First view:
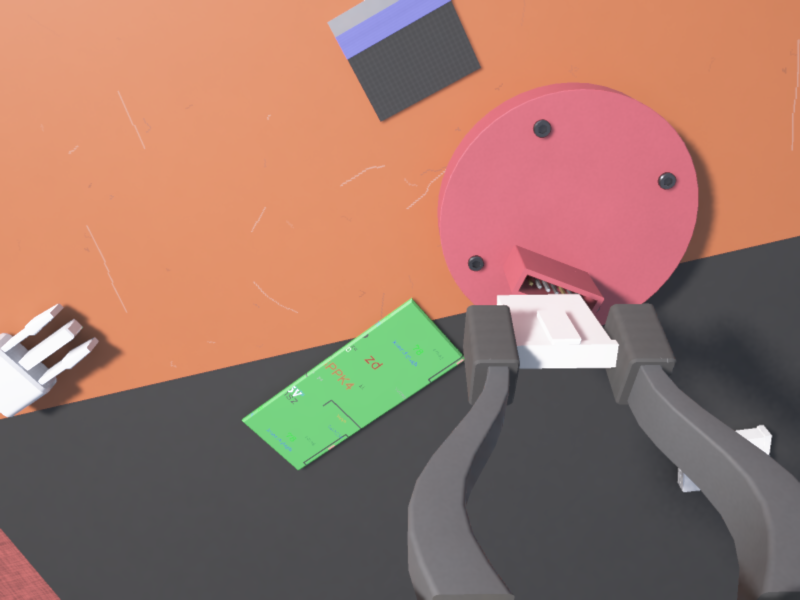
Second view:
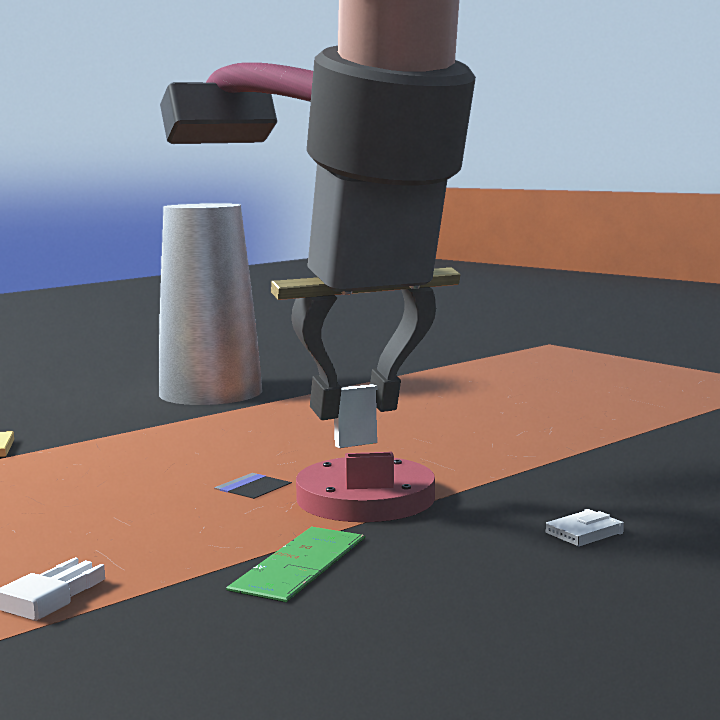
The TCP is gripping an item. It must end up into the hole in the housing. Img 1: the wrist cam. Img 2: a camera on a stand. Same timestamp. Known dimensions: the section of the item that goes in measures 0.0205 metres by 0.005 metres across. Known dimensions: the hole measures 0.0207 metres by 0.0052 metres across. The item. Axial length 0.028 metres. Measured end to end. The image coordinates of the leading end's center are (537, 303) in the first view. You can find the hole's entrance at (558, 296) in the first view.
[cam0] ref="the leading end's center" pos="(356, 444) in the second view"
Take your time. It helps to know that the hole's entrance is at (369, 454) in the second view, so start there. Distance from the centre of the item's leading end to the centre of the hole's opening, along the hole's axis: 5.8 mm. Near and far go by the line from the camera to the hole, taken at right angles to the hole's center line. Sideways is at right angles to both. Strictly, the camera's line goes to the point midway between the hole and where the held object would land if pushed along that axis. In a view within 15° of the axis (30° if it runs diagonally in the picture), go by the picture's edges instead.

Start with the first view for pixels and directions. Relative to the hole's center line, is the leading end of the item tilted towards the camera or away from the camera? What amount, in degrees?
2.9° away

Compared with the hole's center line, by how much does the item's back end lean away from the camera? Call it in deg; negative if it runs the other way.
-2.9
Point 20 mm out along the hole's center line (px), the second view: (368, 415)
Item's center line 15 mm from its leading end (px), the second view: (355, 414)

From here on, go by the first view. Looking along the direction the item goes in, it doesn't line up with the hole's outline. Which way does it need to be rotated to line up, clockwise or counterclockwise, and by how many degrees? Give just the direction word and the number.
clockwise 22.1

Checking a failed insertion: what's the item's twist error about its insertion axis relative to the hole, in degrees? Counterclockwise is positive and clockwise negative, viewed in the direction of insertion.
22.1°
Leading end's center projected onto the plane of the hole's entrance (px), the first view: (533, 293)
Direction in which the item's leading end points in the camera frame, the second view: [0.03, 0.99, 0.14]

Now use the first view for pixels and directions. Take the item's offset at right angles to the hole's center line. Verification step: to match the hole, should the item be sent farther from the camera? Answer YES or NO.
YES
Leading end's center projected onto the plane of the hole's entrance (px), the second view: (356, 456)
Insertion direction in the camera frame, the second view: [0.02, 0.98, 0.20]

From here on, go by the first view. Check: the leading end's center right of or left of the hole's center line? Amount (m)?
0.0055 m left

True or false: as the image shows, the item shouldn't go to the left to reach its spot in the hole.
True
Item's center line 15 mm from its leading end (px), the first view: (551, 329)

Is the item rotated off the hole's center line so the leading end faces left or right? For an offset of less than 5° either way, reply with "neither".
neither

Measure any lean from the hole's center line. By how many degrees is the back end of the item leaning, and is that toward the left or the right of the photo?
2.3°, toward the right.
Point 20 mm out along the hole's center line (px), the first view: (576, 334)
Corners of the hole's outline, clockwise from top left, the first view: (527, 274), (597, 300), (587, 317), (518, 291)
